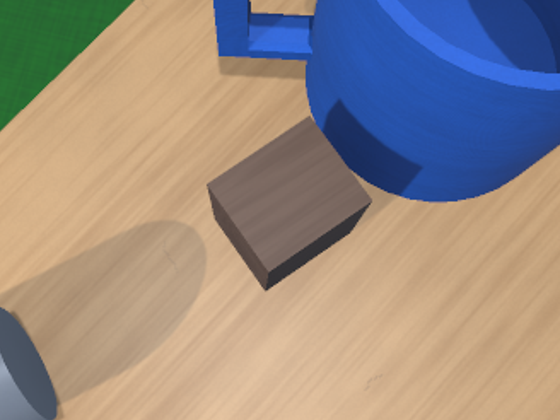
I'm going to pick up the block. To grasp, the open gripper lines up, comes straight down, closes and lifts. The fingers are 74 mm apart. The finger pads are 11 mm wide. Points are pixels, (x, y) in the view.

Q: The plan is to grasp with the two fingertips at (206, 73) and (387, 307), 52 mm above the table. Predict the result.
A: The fingers miss it, and close on air.
